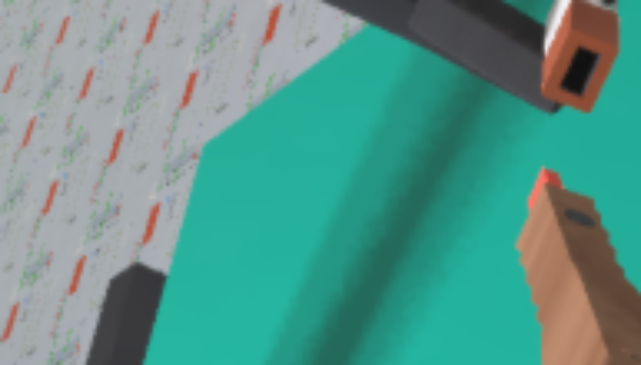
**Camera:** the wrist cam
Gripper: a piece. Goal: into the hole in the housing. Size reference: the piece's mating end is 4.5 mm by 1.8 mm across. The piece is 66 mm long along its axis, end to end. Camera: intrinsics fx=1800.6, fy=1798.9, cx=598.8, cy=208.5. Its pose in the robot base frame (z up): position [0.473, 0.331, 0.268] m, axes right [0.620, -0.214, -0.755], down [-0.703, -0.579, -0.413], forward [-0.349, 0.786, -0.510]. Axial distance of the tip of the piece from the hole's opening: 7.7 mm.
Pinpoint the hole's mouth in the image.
[580, 71]

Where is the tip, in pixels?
[542, 187]

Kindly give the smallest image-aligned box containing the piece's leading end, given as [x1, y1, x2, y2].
[527, 166, 557, 207]

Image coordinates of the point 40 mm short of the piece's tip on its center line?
[602, 357]

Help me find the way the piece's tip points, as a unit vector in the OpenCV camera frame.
[-0.17, -0.40, 0.90]

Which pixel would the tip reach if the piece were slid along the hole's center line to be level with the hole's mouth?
[544, 158]

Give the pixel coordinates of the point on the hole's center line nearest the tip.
[579, 98]

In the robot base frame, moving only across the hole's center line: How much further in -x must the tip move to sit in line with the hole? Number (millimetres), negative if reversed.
-11.0

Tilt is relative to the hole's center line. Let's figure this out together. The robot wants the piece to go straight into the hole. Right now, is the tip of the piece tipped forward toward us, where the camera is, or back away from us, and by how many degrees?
Back away from us, 3 degrees.

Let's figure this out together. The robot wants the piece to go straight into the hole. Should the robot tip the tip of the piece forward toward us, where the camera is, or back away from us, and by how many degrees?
Forward toward us, 3 degrees.

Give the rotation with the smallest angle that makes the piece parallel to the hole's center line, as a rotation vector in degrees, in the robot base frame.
[-6, -2, -8]

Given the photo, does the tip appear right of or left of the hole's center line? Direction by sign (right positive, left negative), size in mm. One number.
-3.6

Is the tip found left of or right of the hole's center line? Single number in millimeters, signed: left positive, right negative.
3.6

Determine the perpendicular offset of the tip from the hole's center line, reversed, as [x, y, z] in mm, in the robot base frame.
[11.0, 0.9, 3.2]

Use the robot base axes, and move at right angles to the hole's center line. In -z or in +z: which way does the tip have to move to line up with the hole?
+z

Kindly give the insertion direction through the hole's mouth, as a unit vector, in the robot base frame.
[0.00, 0.96, -0.27]

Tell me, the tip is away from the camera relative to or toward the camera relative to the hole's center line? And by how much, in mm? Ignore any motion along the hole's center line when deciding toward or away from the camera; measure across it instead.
away, 10.9 mm
